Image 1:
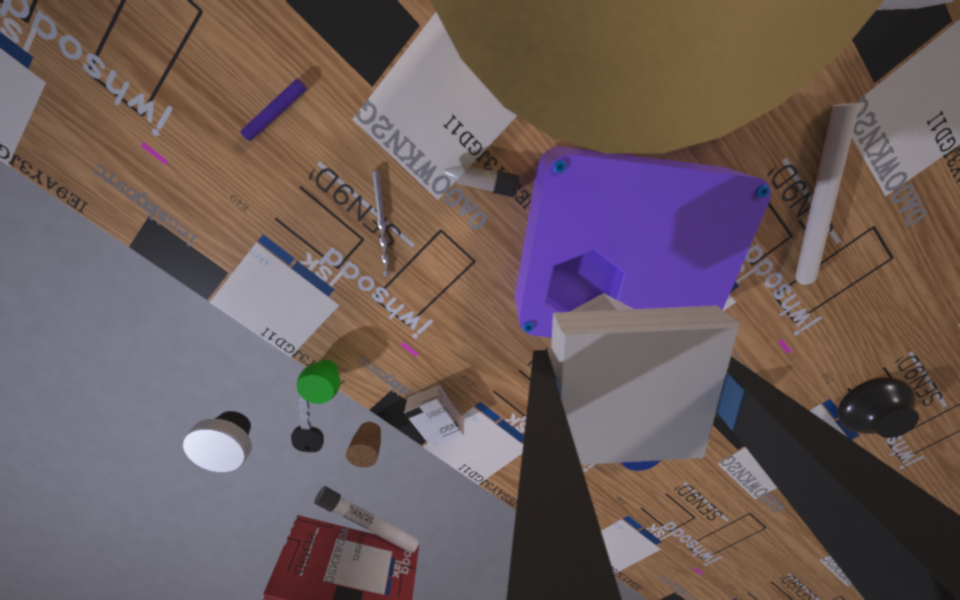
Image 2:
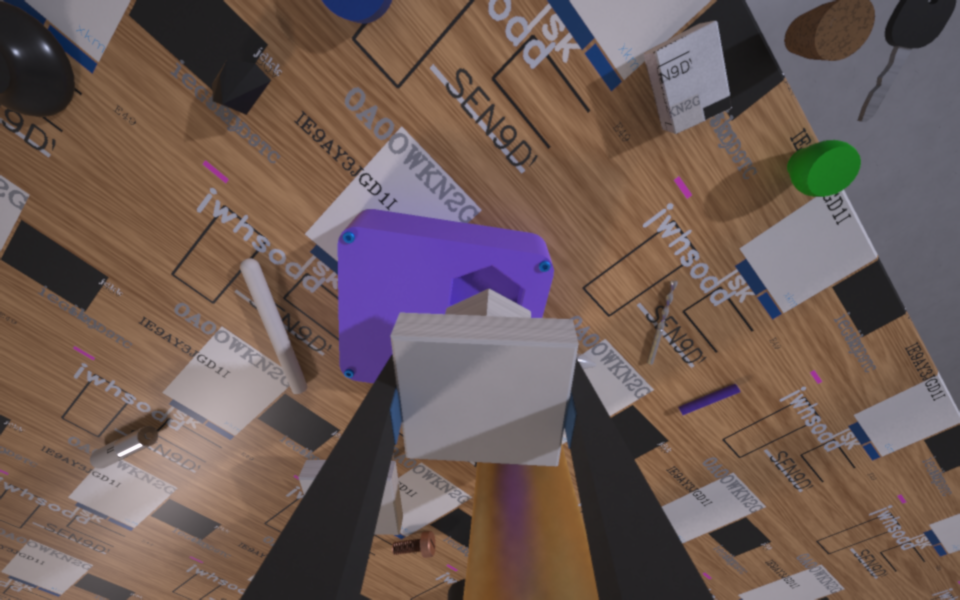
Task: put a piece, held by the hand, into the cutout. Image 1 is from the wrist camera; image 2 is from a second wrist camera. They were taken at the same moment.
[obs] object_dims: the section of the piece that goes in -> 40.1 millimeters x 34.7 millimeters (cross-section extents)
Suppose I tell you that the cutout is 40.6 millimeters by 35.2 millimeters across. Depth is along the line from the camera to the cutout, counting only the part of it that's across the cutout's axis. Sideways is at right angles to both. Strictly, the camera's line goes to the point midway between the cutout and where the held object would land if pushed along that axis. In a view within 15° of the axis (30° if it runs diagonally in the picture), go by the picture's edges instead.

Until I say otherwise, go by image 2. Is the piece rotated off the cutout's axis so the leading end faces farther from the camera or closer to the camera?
closer
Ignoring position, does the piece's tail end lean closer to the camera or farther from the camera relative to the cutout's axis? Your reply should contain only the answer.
farther
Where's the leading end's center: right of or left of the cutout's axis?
right
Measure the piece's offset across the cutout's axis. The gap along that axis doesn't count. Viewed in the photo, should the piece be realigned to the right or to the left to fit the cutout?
Left
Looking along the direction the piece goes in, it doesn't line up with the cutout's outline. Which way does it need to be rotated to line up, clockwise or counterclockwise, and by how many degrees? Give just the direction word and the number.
clockwise 8
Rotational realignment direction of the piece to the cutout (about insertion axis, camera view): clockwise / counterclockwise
clockwise
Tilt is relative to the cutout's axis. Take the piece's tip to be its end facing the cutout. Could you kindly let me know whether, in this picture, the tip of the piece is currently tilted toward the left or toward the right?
The tip is tilted toward the right.
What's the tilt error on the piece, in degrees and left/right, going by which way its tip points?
2° right
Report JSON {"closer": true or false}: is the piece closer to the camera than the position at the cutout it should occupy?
{"closer": true}
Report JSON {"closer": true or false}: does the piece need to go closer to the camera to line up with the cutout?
{"closer": false}
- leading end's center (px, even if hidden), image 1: (598,333)
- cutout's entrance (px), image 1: (585,288)
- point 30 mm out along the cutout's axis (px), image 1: (600,318)
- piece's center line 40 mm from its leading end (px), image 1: (632,389)
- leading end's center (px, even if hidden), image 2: (487,327)
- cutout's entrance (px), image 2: (485,302)
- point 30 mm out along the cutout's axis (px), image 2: (484,336)
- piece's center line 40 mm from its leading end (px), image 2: (483,394)
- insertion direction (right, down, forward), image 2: [0.01, -0.49, 0.87]
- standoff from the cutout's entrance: 0.0328 m
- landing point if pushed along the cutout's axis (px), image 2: (487,291)
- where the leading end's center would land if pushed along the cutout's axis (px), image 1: (581,300)
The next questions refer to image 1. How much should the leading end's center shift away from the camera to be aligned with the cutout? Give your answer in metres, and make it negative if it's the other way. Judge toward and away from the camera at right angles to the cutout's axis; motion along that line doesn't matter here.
-0.0050
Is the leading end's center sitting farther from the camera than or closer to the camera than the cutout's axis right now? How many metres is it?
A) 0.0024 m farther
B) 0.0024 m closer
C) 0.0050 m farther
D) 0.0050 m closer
C
